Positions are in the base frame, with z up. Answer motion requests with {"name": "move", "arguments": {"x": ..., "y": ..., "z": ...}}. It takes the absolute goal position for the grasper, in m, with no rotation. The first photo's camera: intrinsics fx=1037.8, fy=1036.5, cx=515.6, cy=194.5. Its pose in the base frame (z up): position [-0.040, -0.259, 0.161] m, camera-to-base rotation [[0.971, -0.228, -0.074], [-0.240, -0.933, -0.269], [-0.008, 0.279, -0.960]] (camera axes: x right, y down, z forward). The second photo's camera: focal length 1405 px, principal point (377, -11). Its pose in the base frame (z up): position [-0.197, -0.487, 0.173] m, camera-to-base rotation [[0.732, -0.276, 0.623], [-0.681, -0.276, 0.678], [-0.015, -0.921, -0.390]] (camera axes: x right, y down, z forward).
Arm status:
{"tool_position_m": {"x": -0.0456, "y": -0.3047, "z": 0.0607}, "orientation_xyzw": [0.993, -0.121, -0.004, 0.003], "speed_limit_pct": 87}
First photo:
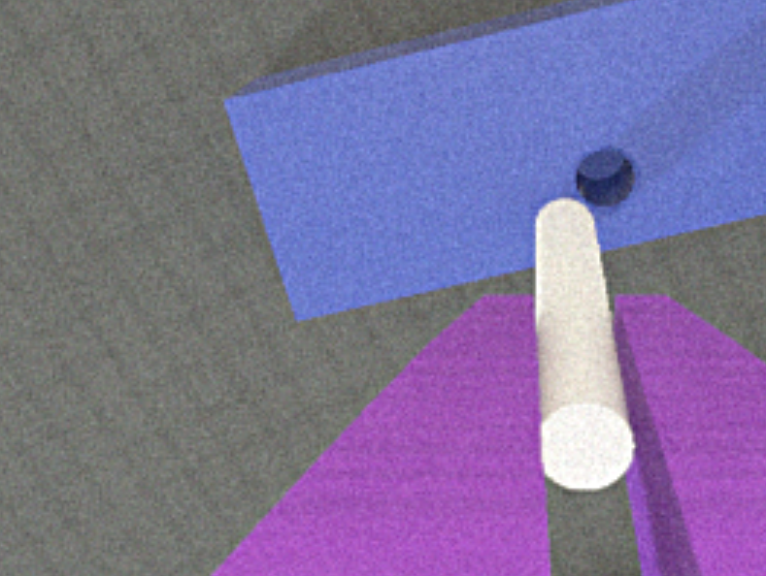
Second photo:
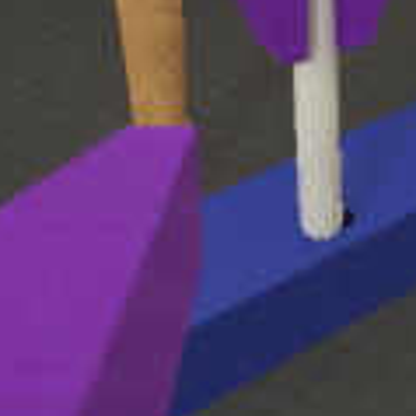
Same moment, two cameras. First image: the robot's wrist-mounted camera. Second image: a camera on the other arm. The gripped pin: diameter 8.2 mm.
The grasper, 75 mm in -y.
{"name": "move", "arguments": {"x": -0.0456, "y": -0.3797, "z": 0.0607}}
